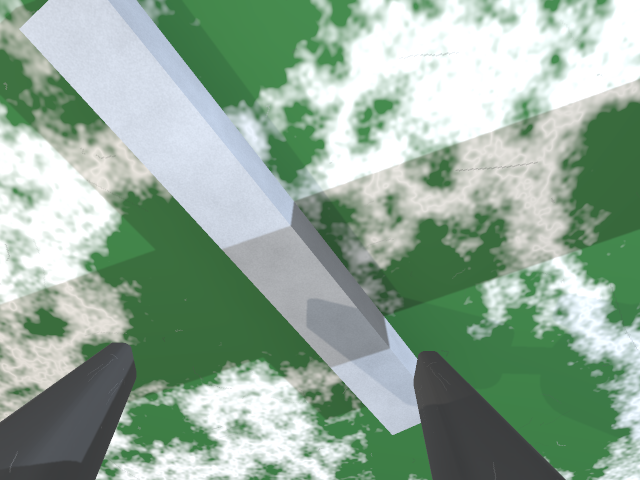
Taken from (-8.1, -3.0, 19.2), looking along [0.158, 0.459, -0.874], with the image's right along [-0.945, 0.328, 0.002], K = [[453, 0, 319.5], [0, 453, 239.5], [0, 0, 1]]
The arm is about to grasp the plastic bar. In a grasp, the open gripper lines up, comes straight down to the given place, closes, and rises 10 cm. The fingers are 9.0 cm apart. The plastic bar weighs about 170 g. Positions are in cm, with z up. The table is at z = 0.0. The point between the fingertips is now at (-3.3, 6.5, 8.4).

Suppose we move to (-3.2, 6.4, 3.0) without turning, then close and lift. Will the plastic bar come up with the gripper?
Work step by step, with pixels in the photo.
Open fingertips: (175, 267) and (388, 273)
Their height above the table: 3.0 cm
Way in: clear.
Between the pads: nothing. They close 0.5 cm short of it.
Answer: No

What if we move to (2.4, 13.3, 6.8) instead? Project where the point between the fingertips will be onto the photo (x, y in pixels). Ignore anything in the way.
(216, 476)

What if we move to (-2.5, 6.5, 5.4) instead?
(261, 311)

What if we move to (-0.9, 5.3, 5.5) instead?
(209, 299)

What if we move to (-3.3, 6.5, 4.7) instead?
(283, 294)

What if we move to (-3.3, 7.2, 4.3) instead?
(289, 301)

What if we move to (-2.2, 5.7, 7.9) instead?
(235, 343)

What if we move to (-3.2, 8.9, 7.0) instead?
(300, 380)
